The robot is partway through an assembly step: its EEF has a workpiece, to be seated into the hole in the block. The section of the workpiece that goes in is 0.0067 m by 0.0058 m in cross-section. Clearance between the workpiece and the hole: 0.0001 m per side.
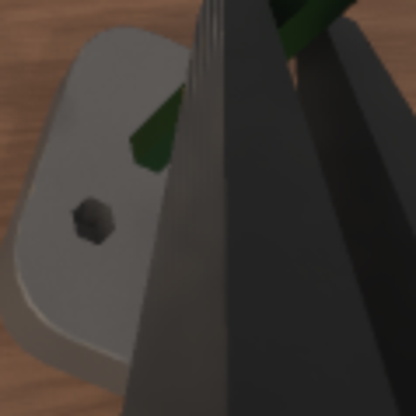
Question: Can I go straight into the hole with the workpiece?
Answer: Not yet. Swing the workpiece's top 9° up in the image, pivoting on its bottom. Then guide it straight in.
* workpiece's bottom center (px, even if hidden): (151, 147)
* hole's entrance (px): (93, 220)
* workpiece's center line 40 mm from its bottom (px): (271, 35)
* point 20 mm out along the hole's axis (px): (142, 159)
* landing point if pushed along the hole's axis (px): (93, 221)
